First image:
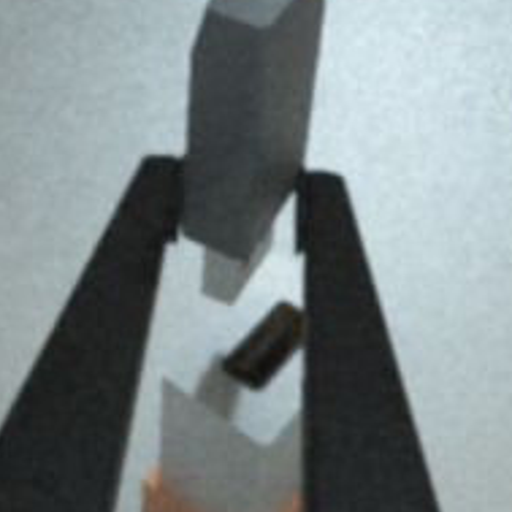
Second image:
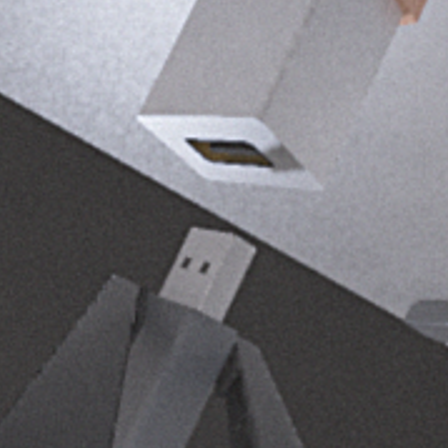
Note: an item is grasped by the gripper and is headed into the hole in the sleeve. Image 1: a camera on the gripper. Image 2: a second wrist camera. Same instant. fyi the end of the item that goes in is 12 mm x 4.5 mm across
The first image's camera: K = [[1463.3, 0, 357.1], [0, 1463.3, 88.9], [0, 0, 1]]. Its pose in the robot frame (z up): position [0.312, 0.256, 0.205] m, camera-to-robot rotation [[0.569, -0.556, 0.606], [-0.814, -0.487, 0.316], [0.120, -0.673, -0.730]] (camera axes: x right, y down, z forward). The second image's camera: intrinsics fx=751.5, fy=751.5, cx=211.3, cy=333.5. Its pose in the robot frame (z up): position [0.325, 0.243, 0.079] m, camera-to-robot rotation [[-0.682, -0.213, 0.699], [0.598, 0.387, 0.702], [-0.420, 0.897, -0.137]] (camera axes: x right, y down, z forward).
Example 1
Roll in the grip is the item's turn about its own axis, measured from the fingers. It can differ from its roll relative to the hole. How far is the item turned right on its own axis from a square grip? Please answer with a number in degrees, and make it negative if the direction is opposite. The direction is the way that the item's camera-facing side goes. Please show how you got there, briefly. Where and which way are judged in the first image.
Across its leading end, its midline runs from (221, 263) to (253, 276)
Square in the fingers, that would run from (219, 268) to (254, 271)
So it's rolled about 23° left
=> -23

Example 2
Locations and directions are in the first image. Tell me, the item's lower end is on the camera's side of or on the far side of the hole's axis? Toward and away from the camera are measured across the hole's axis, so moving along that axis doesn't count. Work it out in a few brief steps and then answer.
The first image: leading end at (237, 269), hole at (270, 344)
The second image: leading end at (223, 237), hole at (228, 152)
Let g be the gap along the axis, d the offset away from the first image's camera, and s the offset to the right in the first image
s ≈ -5.5 mm
In the first image it looks 8.9 mm out along the axis: 0.54 g + 0.84 d + 0.02 s = 8.9
In the second image it looks 11.2 mm out along the axis: 0.94 g + 0.35 d - 0.05 s = 11.2
Solving: g = 10.0 mm, d = 4.3 mm
=> far side

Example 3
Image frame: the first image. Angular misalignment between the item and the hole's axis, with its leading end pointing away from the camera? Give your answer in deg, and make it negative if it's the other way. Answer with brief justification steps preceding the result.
Leading end at (237, 269)
30 mm back along its center line: (253, 99)
If it were straight, that would be at (253, 115)
The difference has a component of 16.8 px away from the camera
At about 6.51 px/mm, that's 16.8 / 6.51 = 2.6 mm
Its back end leans asin(2.6 / 30) = 5° that way, so its leading end points towards the camera
=> -5

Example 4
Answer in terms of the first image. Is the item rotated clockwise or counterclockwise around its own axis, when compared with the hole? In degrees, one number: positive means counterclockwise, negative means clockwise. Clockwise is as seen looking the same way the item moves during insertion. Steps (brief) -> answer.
Across its leading end, its midline runs from (221, 263) to (253, 276)
Matched to the hole, that would run from (223, 260) to (251, 278)
So it's rolled about 11° counterclockwise
=> 11
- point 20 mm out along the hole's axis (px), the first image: (283, 255)
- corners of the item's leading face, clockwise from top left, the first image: (242, 232), (273, 245), (231, 308), (199, 294)
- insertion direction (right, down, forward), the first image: [-0.12, 0.67, 0.73]
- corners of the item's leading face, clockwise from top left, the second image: (191, 226), (234, 234), (257, 248), (213, 240)
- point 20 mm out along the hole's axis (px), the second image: (168, 276)
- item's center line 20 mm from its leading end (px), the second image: (164, 359)
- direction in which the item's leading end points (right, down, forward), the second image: [0.43, -0.90, 0.05]
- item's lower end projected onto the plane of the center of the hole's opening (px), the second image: (251, 177)
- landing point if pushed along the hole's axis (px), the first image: (232, 313)

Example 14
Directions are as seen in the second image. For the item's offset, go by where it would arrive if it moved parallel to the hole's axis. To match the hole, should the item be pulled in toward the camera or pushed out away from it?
Pulled in

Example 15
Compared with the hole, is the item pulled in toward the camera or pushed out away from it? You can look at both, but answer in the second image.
Pushed out
